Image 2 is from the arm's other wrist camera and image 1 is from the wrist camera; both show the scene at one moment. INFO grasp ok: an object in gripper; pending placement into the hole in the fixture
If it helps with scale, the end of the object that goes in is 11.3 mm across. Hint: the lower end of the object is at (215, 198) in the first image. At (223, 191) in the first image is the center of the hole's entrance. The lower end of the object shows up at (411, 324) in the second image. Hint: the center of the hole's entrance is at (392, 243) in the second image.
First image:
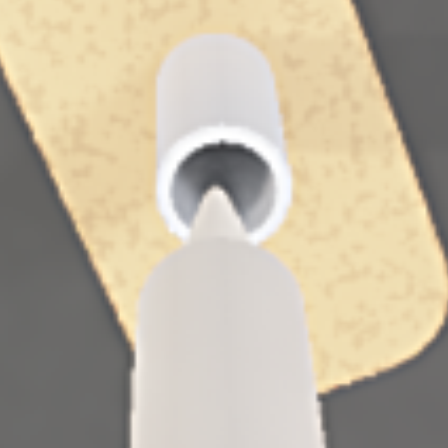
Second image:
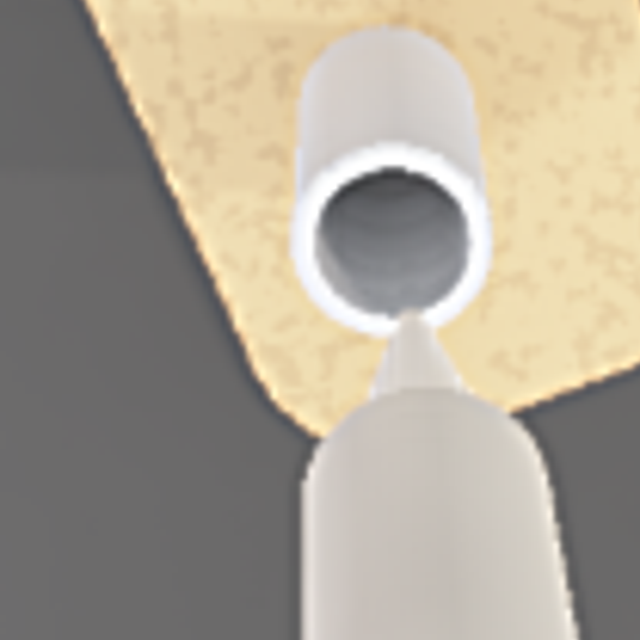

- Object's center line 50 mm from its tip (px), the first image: (225, 421)
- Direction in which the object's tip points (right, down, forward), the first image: [-0.04, -0.45, 0.89]
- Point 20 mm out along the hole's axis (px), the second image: (397, 340)
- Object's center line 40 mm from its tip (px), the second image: (433, 575)
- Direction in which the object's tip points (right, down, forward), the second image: [-0.07, -0.46, 0.89]
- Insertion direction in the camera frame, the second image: [-0.06, -0.44, 0.89]
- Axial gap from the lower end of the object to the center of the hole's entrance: 9 mm
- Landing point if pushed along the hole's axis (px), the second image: (408, 280)
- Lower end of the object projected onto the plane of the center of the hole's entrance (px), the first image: (213, 166)
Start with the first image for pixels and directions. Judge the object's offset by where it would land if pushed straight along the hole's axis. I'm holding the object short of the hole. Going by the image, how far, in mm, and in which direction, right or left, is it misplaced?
1 mm, left
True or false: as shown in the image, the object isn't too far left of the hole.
False
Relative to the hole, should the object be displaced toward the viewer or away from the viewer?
Away from the viewer
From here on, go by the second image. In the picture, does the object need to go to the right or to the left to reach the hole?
It needs to go to the left.
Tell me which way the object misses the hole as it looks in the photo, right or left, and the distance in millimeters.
Right, 1 millimeter
